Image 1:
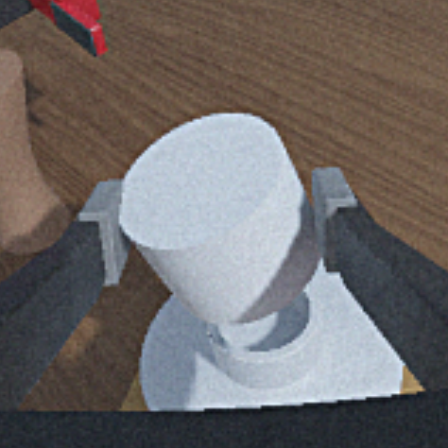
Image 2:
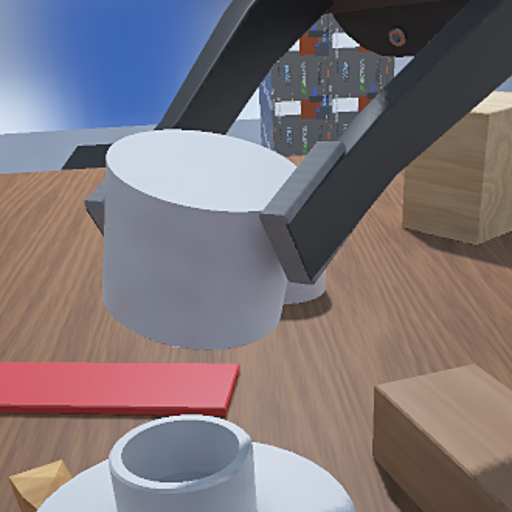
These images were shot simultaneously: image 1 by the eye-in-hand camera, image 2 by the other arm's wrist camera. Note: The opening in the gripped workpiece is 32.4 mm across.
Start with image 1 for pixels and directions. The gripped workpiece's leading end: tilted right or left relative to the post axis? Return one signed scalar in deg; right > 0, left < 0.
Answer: 14
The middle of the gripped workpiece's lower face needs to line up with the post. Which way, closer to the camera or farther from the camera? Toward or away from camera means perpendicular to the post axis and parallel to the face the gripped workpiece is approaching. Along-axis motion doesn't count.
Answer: Farther
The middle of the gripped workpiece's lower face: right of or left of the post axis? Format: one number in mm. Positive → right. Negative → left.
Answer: -1.4
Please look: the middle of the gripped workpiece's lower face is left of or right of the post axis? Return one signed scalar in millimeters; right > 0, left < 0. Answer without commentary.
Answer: -1.4
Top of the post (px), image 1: [262, 311]
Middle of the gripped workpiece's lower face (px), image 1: [246, 257]
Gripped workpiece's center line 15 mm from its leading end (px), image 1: [221, 215]
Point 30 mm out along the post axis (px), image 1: [249, 237]
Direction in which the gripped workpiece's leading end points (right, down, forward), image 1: [0.36, 0.69, 0.62]
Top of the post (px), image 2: [180, 449]
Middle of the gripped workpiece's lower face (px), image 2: [193, 300]
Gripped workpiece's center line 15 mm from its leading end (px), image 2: [200, 231]
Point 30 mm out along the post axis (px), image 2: [164, 320]
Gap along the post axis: 31.7 mm
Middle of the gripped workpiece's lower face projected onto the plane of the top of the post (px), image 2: [206, 435]
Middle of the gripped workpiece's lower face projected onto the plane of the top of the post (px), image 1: [261, 334]
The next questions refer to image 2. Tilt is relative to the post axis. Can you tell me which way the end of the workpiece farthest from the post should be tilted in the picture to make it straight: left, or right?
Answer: Left
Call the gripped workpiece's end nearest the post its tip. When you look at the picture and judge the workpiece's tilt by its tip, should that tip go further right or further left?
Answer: The tip should go further right.
